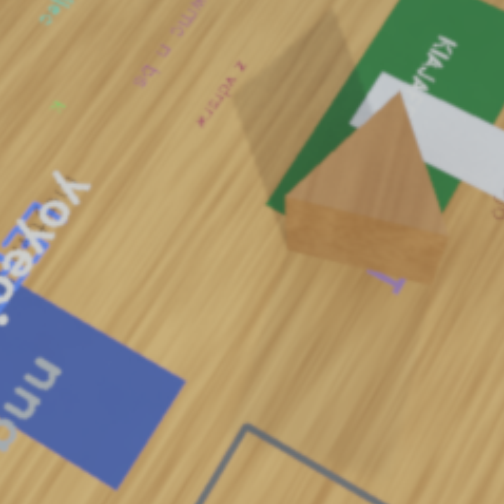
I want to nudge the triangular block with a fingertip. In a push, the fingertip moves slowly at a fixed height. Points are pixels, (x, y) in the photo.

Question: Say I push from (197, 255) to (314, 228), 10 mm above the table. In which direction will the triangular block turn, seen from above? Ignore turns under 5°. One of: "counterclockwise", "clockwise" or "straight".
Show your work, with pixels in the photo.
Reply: In the photo, it goes mostly right.
The center of mass is at (373, 202). Projected to the push's height, it's at (370, 215).
The push's line passes through the center of mass.
Pushing right, through the center of mass, slides it with almost no turn.
Answer: straight
